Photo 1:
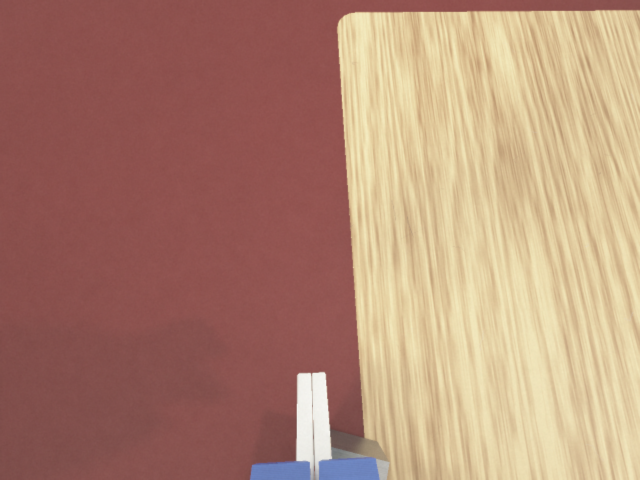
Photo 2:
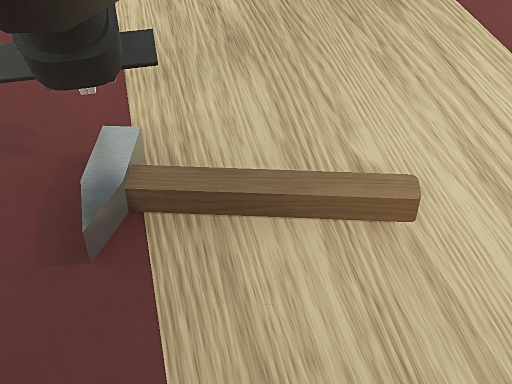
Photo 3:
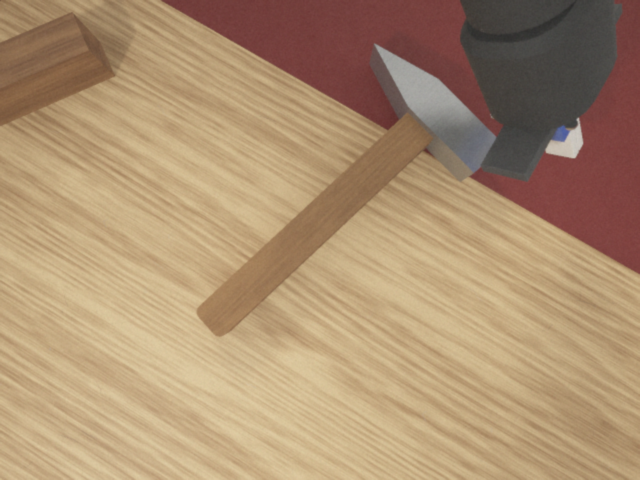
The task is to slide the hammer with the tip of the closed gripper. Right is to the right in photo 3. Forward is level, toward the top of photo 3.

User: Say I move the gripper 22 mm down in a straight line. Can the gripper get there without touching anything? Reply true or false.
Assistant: true
